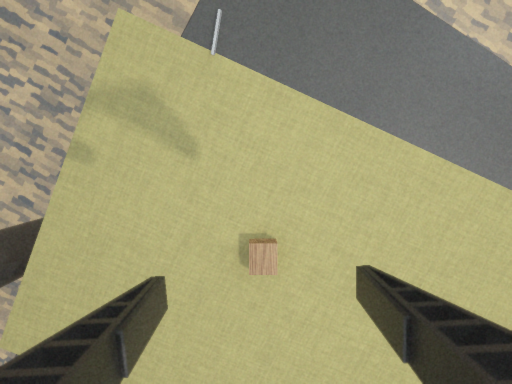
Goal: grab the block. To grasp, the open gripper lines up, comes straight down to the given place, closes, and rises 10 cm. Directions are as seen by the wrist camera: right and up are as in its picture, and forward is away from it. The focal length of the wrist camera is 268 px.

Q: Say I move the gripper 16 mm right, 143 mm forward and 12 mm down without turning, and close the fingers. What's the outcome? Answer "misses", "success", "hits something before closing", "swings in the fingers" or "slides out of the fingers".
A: success

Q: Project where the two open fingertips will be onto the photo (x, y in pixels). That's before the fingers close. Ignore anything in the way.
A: (231, 249) and (317, 244)

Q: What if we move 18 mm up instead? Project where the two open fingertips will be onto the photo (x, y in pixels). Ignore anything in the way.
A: (166, 252) and (355, 242)

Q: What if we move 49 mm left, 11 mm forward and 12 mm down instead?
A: (72, 308) and (245, 299)

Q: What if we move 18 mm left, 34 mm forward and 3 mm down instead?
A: (155, 274) and (302, 266)

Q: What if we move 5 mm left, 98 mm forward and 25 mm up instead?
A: (200, 215) and (304, 209)

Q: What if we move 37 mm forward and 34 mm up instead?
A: (188, 209) and (332, 201)

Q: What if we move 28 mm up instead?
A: (166, 229) and (355, 219)

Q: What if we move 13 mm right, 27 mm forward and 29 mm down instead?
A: (207, 327) and (361, 319)
